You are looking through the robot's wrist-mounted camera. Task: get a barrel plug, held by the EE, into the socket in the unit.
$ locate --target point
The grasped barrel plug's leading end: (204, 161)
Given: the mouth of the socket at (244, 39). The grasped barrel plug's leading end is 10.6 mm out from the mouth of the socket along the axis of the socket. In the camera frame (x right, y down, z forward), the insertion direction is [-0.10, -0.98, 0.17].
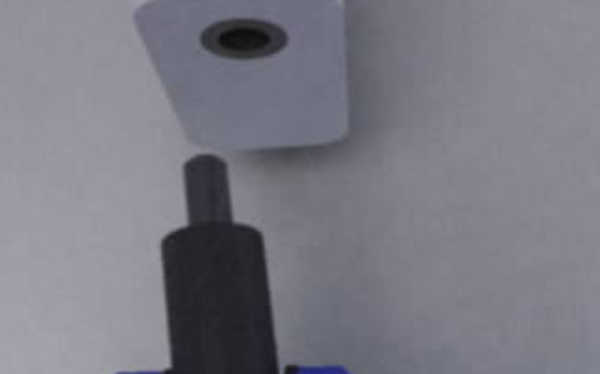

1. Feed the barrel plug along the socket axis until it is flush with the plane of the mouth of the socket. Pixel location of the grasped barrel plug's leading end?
(199, 80)
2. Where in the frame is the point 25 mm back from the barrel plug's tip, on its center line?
(224, 352)
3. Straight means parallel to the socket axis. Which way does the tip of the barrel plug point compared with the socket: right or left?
Left
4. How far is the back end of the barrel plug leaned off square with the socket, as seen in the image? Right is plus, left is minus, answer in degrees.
2°
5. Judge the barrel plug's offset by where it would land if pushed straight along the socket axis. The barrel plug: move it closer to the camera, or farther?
Closer
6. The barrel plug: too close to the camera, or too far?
Too far
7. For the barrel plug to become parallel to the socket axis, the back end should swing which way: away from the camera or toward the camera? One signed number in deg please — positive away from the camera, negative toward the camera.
7
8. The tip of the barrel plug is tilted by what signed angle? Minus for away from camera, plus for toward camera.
-7°
